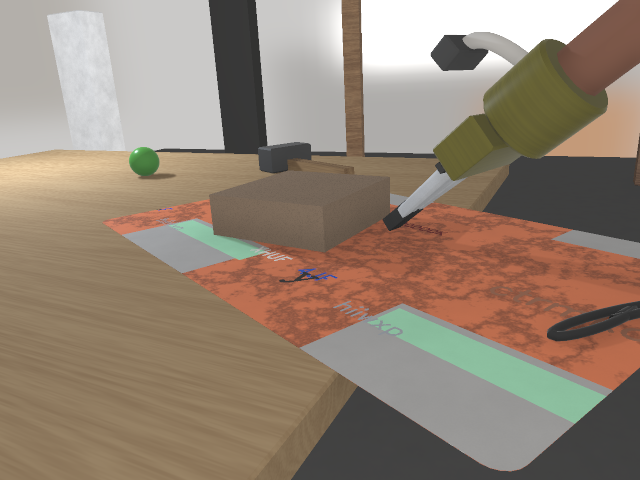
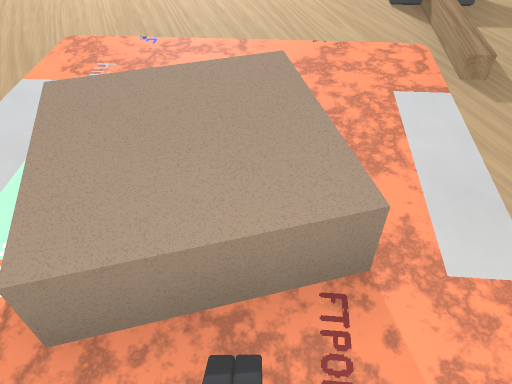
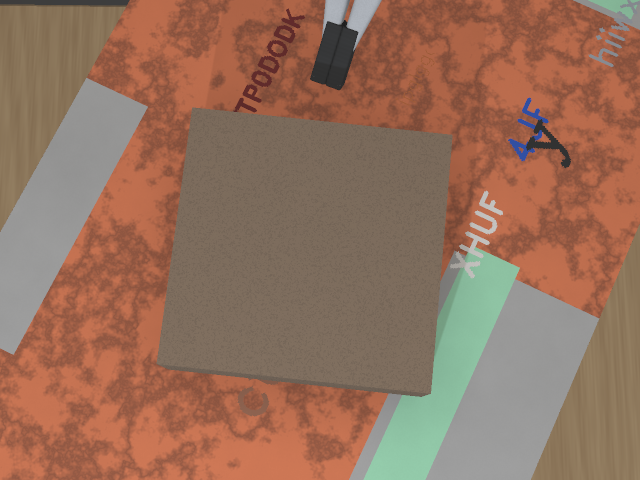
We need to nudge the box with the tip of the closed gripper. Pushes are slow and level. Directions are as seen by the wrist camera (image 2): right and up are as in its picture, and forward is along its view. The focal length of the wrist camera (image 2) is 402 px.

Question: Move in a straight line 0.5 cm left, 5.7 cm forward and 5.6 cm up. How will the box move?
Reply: It slides, and turns counterclockwise by about 5° (seen from above).

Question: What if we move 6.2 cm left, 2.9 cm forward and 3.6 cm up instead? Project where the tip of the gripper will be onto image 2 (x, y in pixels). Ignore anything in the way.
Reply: (103, 266)

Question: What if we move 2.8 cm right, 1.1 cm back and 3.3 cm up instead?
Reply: (312, 296)
